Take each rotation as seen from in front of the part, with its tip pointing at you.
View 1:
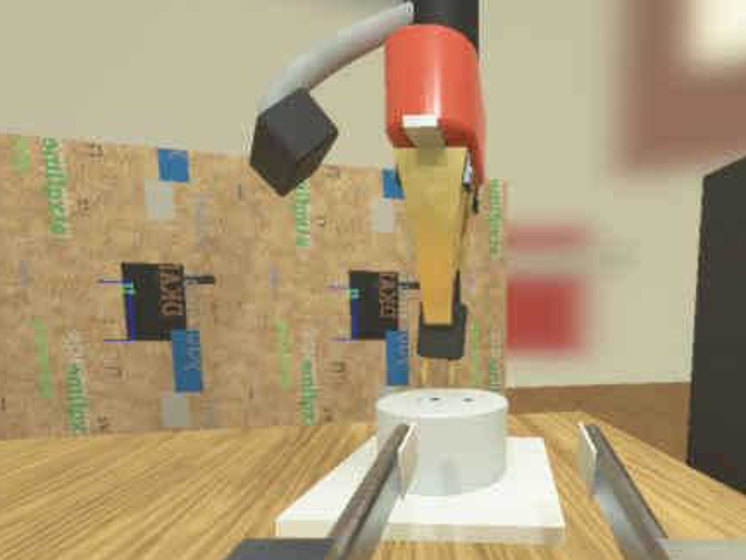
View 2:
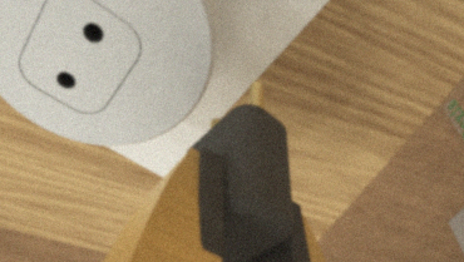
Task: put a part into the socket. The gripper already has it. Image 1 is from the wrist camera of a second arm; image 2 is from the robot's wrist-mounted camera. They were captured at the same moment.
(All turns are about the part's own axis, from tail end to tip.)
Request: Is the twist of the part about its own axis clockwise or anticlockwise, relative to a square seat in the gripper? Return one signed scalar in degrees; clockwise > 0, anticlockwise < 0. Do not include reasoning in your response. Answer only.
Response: -3

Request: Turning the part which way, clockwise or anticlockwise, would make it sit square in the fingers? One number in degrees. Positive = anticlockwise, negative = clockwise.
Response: -3
